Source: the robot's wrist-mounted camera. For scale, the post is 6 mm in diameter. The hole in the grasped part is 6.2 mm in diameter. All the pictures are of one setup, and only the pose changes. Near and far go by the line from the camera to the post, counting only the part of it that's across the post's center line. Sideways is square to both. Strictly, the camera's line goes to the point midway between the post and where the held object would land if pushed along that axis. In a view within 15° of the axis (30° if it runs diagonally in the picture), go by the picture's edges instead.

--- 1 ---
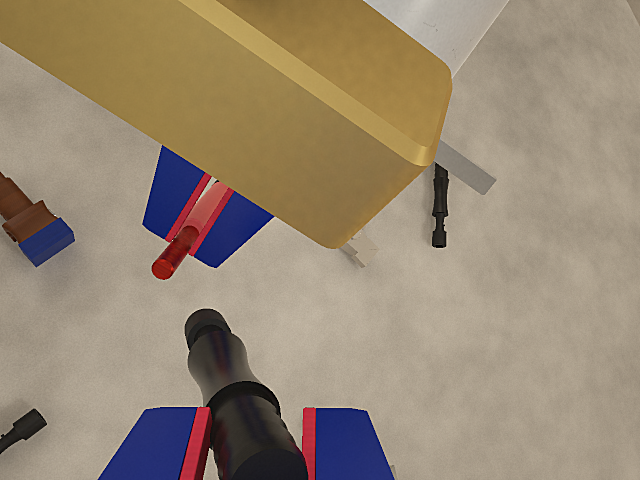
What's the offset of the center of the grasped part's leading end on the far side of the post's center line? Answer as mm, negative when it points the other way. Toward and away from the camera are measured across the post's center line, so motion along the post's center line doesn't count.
+7.3

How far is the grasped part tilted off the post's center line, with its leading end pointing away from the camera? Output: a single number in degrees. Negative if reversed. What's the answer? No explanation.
+21
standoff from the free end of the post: 3.8 mm

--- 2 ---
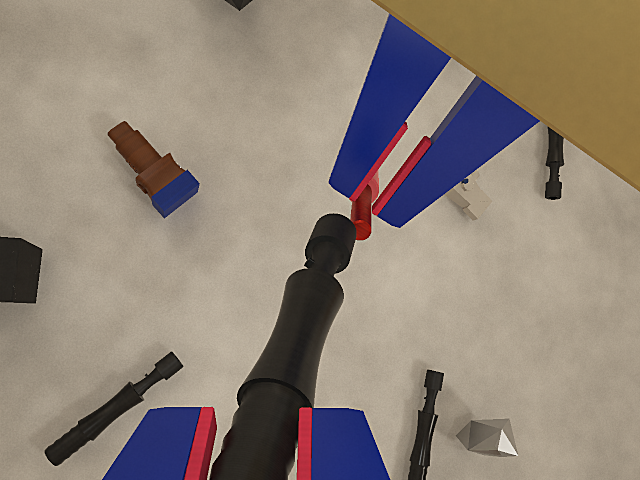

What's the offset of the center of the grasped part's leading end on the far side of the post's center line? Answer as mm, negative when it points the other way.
-0.1

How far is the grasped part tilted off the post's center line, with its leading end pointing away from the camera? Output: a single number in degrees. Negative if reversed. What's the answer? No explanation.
-7
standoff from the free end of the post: 2.2 mm

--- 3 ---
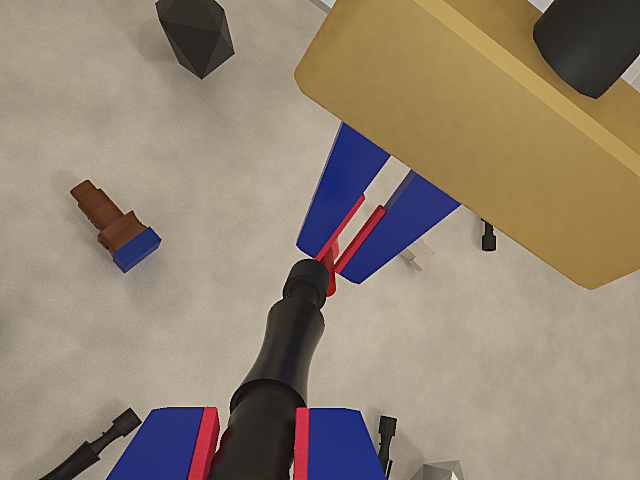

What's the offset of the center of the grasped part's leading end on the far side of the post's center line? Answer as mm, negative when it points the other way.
-8.5

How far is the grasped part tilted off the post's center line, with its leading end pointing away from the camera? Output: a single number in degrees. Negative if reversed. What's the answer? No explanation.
+1
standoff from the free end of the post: 10.5 mm

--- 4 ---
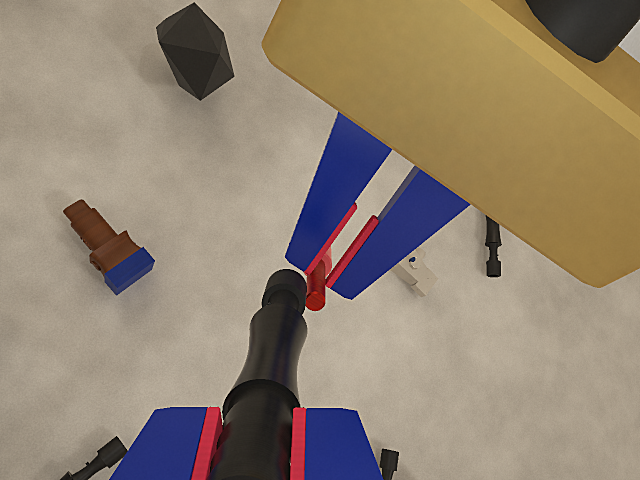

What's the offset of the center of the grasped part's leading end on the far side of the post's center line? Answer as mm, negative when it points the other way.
-3.9

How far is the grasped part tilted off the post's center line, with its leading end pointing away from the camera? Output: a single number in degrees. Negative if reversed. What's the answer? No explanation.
0
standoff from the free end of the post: 1.1 mm
